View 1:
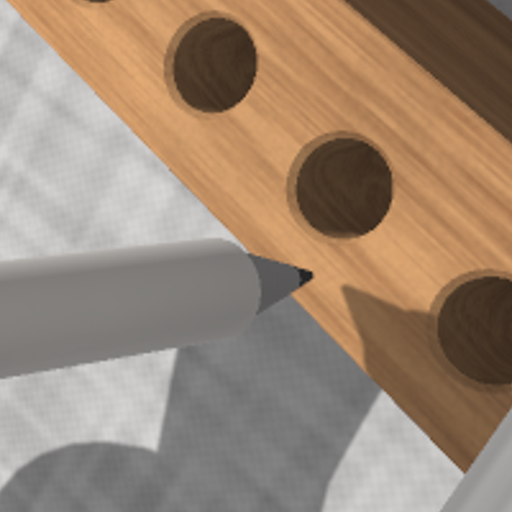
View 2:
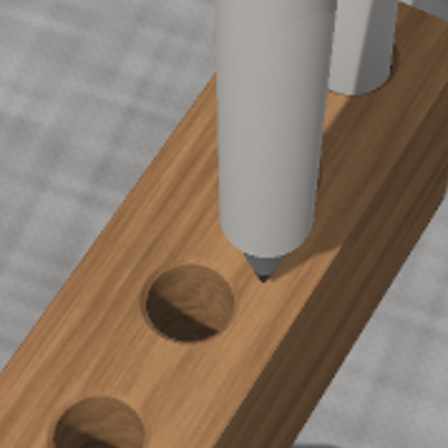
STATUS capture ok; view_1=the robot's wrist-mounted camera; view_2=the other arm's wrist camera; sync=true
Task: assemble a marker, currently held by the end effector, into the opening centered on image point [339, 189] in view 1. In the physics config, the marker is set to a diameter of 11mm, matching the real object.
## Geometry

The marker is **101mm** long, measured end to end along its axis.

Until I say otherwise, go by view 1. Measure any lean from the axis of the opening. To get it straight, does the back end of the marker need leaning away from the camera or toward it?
Toward the camera

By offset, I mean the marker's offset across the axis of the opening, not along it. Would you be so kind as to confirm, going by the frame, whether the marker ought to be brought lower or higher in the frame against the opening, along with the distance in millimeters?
Higher, 9.5 mm

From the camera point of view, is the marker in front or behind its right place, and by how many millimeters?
Behind, 2.6 mm

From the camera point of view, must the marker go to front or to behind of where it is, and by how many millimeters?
To front, 2.6 mm

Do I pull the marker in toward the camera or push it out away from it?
Pull it in toward the camera, 2.6 mm.
